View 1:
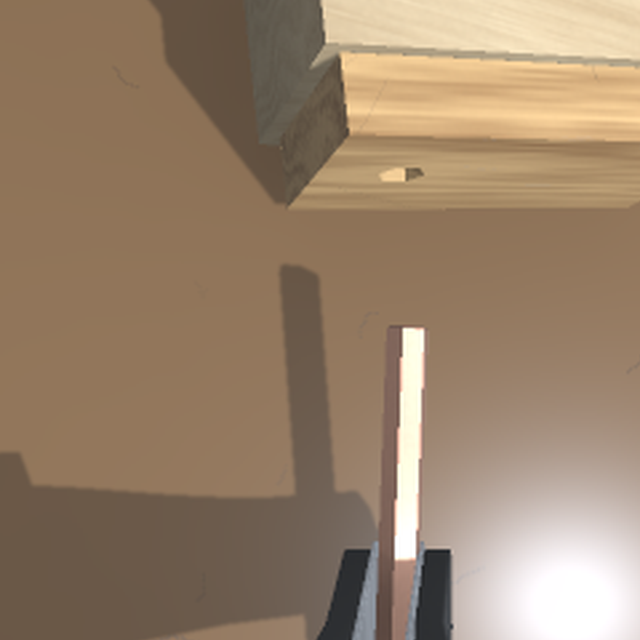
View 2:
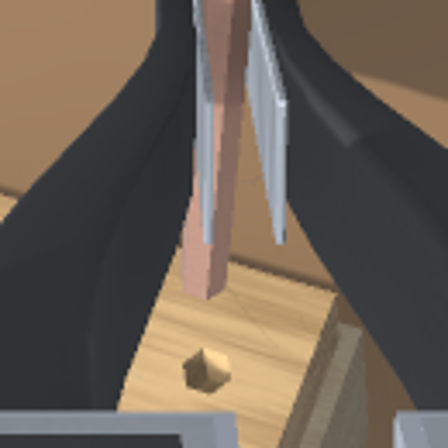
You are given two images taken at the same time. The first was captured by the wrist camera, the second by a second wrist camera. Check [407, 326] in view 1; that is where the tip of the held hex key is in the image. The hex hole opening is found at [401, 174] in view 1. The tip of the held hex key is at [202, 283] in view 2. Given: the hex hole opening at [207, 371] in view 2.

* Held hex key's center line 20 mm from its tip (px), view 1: [401, 498]
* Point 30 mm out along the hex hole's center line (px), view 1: [430, 424]
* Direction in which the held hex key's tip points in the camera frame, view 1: [0.04, -1.00, -0.02]
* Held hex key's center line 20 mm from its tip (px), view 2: [214, 140]
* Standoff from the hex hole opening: 19 mm
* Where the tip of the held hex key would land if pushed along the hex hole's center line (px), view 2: [218, 384]
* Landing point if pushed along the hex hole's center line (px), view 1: [389, 171]
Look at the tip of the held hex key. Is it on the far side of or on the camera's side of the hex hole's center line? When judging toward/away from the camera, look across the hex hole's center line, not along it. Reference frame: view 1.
Camera's side
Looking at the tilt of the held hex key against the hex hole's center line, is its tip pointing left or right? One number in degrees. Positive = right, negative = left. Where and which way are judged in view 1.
+8.7
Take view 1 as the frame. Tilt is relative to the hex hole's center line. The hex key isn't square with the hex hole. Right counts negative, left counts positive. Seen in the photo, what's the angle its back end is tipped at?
8.7°
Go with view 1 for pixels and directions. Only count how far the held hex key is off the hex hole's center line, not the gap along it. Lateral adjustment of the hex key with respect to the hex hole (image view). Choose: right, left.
Right
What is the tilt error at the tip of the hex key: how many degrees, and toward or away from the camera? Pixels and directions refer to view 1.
6.5° toward the camera
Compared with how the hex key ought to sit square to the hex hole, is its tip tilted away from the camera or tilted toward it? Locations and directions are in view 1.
Toward it
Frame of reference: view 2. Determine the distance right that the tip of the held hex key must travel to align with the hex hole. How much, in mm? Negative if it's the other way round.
-1
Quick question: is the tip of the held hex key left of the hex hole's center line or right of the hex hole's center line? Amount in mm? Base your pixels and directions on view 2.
1 mm right
